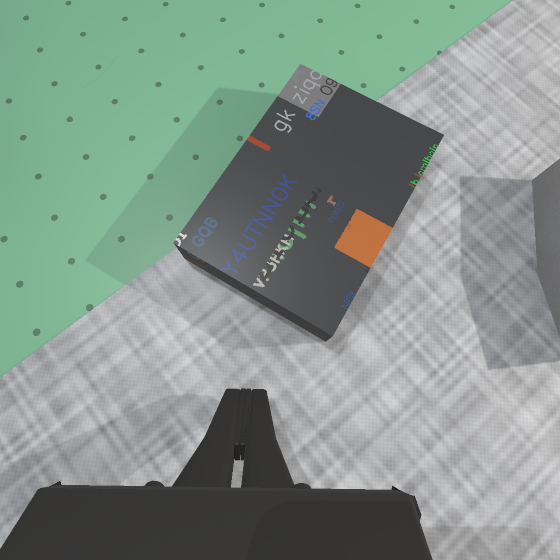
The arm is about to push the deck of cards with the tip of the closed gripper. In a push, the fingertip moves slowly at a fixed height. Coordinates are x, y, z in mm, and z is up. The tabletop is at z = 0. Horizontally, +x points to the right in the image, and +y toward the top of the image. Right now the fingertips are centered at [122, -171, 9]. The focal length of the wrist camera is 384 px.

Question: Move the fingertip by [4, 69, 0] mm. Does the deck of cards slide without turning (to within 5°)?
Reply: No

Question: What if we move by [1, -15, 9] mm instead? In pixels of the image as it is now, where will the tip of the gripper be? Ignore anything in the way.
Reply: [247, 442]

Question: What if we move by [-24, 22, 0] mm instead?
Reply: [184, 336]

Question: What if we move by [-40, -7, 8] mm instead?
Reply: [128, 416]

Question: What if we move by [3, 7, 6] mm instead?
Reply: [252, 375]
